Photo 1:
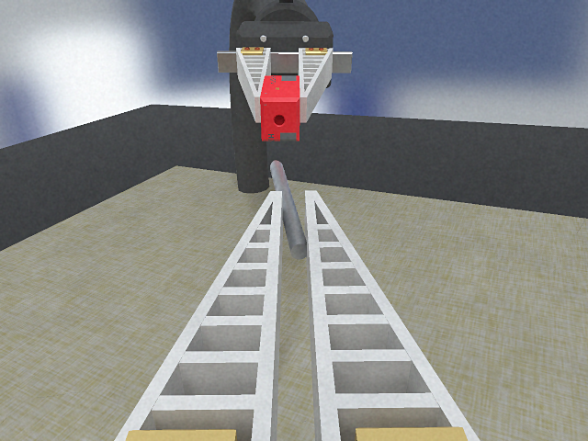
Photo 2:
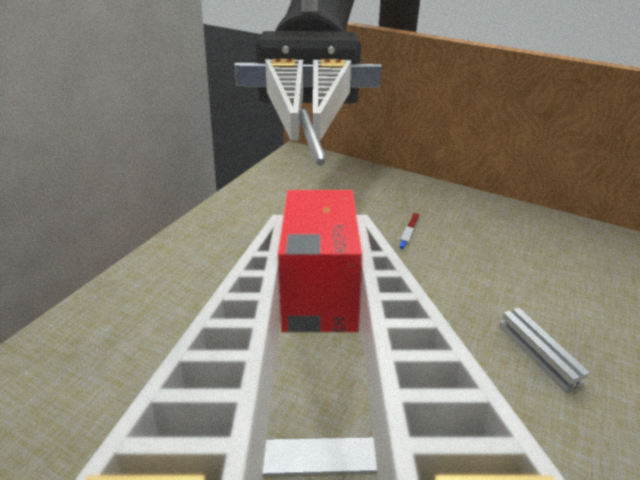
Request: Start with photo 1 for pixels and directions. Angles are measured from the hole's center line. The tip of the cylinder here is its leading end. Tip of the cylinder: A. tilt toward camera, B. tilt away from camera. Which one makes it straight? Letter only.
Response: A
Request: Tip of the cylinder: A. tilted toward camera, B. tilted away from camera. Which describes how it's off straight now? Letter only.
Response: B
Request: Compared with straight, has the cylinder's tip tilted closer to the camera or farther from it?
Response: Farther from the camera.
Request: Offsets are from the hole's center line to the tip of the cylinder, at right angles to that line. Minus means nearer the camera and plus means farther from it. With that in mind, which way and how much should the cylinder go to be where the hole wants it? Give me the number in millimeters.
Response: +1.5 mm
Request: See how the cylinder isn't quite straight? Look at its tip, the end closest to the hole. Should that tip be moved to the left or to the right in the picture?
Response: Right
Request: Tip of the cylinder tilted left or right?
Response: Left
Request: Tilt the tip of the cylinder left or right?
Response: Right
